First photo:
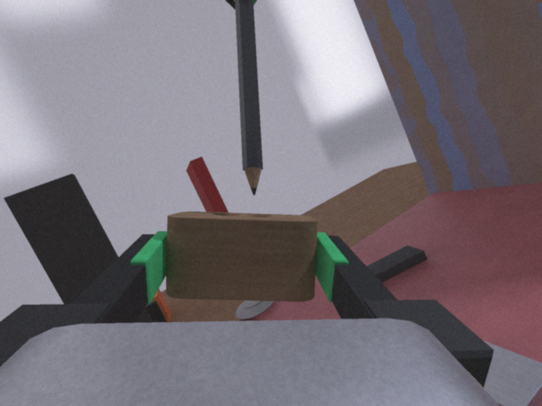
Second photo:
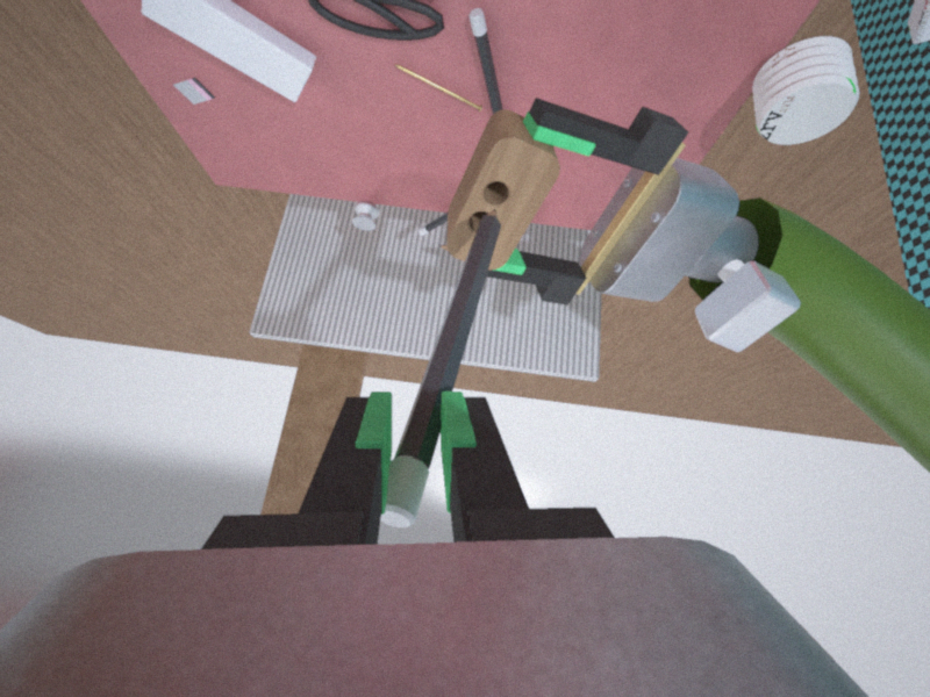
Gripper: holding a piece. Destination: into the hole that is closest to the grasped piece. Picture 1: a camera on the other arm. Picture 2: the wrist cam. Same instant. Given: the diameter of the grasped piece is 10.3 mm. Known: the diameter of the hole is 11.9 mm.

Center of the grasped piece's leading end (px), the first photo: [254, 194]
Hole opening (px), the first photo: [259, 215]
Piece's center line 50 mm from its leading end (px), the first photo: [249, 100]
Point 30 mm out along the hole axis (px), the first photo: [261, 154]
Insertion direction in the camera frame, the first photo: [-0.04, 1.00, 0.04]
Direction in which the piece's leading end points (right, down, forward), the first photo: [0.06, 0.99, -0.15]
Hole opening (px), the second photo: [496, 194]
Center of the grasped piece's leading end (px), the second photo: [494, 210]
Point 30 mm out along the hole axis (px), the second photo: [500, 228]
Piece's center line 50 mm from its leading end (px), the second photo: [473, 275]
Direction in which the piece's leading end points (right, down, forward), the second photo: [0.22, -0.70, 0.68]
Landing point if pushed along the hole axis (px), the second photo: [493, 199]
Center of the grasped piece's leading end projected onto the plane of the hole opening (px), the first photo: [253, 215]
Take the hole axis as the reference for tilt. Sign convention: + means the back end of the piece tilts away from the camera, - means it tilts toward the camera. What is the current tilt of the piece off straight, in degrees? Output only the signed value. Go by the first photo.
+11
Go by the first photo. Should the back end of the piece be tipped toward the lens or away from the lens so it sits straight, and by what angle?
Toward the lens, 11°
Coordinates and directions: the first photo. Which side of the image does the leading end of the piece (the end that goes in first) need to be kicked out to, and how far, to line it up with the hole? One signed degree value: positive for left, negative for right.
5°
